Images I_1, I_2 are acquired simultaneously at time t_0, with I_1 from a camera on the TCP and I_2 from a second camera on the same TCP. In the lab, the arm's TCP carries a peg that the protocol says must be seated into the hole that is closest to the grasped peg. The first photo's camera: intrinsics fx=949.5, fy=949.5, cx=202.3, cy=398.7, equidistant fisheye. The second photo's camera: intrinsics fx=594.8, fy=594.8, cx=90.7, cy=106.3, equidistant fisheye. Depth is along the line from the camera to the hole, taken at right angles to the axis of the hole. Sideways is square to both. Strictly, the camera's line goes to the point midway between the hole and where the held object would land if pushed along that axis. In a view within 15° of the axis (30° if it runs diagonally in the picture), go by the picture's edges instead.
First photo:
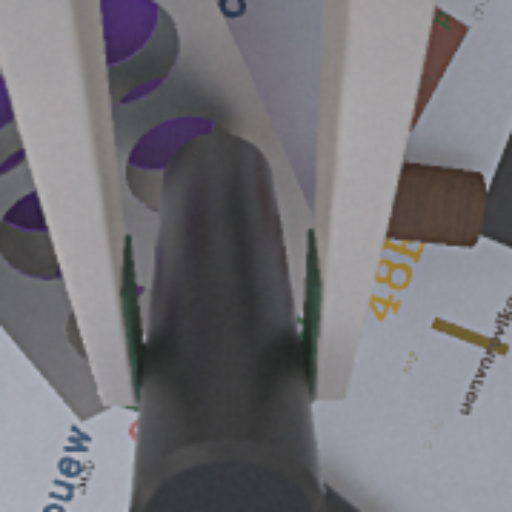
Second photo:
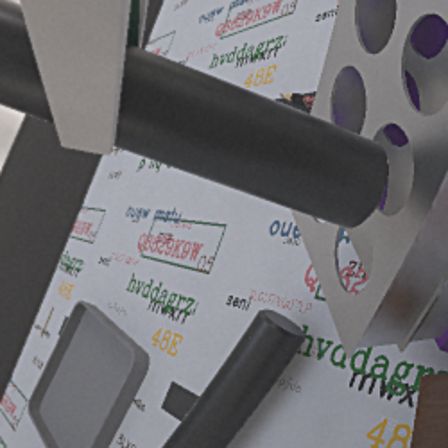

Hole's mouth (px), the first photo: (182,167)
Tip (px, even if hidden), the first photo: (217,182)
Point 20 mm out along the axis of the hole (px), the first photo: (201,207)
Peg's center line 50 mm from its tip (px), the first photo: (220,271)
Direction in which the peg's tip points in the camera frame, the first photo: [0.00, -0.58, 0.82]
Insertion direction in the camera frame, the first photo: [-0.25, -0.69, 0.68]
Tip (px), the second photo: (365,186)
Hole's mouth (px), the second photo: (388,169)
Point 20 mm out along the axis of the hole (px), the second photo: (336,169)
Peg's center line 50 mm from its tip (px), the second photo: (226,134)
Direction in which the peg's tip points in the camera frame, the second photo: [0.94, 0.34, 0.05]
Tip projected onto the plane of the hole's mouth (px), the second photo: (394,186)
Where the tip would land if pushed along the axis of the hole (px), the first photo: (206,160)

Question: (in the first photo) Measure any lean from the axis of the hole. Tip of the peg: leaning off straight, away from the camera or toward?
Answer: Away

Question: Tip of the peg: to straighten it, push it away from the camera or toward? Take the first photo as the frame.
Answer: Toward

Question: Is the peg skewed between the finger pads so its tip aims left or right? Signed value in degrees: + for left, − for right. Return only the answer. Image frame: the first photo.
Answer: 0

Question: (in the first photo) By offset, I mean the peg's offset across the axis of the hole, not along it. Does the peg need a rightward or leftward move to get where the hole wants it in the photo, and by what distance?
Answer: Leftward, 6.5 mm

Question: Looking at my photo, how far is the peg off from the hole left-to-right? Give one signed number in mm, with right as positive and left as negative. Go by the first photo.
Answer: +6.5 mm

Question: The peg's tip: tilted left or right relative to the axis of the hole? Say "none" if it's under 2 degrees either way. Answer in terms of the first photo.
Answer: Right

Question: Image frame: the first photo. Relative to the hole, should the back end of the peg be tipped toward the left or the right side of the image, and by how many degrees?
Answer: Toward the right side, 9 degrees

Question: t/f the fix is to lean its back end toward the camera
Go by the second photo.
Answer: false

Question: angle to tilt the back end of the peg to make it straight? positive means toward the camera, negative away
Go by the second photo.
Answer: -3°
